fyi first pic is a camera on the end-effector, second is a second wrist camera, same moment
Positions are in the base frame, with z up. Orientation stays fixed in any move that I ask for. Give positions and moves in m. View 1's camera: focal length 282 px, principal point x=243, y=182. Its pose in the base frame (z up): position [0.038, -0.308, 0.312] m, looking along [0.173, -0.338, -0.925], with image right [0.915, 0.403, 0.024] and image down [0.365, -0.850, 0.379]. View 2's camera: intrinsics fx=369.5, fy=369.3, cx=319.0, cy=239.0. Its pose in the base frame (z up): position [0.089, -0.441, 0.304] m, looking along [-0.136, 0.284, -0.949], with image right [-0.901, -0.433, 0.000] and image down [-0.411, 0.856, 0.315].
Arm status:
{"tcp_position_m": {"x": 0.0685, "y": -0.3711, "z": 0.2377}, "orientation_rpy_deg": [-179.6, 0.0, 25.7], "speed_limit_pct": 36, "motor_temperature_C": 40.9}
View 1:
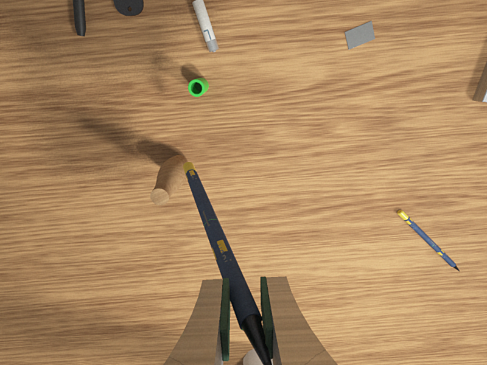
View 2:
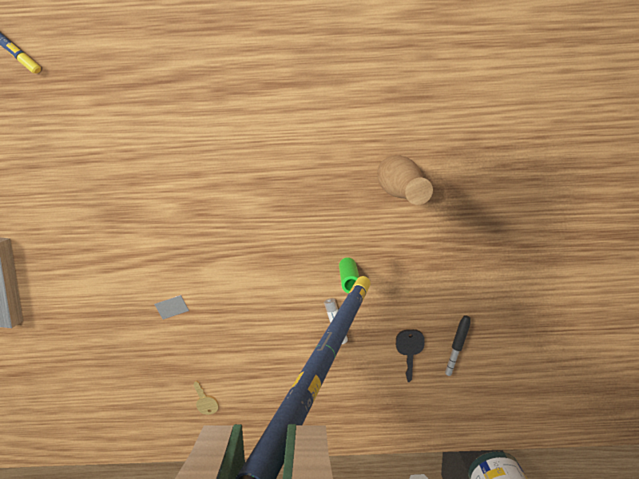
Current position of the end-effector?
{"x": 0.0685, "y": -0.3711, "z": 0.2377}
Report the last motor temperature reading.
40.9 C
